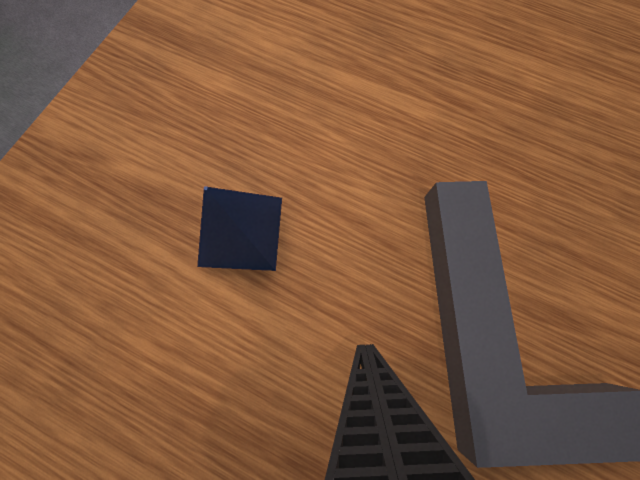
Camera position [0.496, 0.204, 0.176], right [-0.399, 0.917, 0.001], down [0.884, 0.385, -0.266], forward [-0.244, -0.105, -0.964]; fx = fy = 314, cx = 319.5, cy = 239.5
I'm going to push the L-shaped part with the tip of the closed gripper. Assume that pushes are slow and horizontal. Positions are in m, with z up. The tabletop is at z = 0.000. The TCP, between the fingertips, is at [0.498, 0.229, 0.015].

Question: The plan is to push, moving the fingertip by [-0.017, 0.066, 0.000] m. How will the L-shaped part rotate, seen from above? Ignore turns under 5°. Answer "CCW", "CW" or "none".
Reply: CCW
